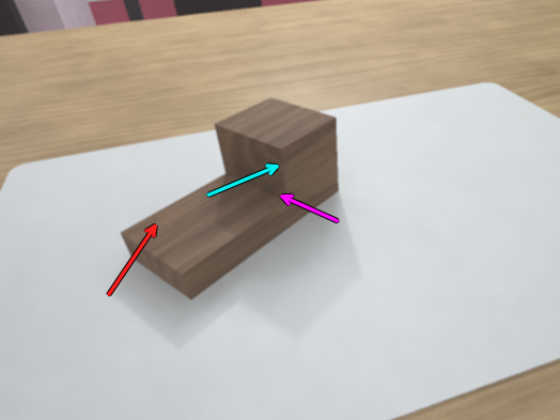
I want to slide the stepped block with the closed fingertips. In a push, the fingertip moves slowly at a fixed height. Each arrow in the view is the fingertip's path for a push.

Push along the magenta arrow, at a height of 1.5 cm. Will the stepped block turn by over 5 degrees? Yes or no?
No
